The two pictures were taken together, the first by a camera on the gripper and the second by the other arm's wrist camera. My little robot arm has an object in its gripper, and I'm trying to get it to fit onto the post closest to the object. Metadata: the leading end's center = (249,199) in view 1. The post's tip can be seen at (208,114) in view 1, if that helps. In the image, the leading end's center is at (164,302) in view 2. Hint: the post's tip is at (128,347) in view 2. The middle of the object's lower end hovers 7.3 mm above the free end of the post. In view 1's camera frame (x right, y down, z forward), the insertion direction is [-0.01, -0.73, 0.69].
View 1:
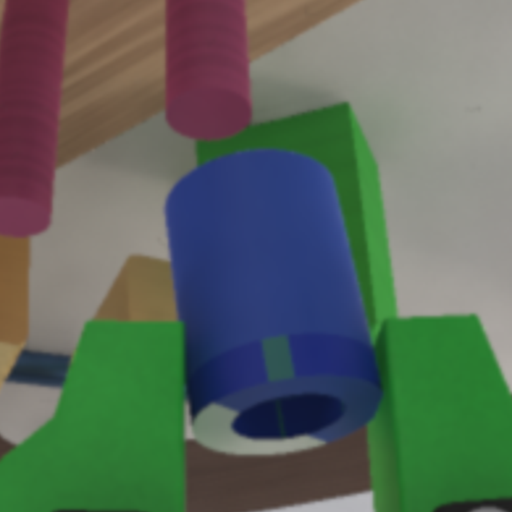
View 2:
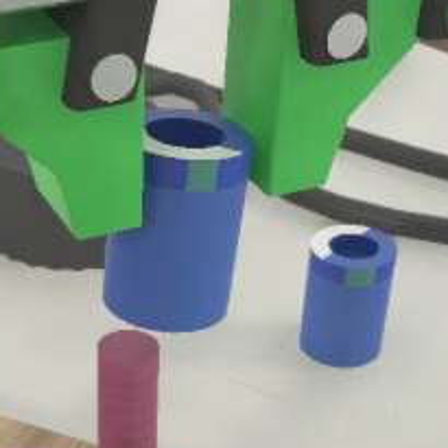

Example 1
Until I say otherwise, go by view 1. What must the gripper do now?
Swing the object's rear end 6° left, pivoting on its leading end. Move the object 3 mm left and 3 mm towards the camera. Then guide it straight on.
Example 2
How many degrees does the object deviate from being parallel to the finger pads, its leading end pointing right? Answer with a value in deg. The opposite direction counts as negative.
-6
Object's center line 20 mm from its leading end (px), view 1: (286,406)
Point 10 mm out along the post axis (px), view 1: (211,208)
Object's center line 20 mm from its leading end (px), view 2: (184,141)
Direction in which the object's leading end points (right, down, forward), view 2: [-0.08, 0.82, 0.56]
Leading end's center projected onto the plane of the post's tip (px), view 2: (163,353)
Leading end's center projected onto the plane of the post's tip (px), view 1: (245,133)
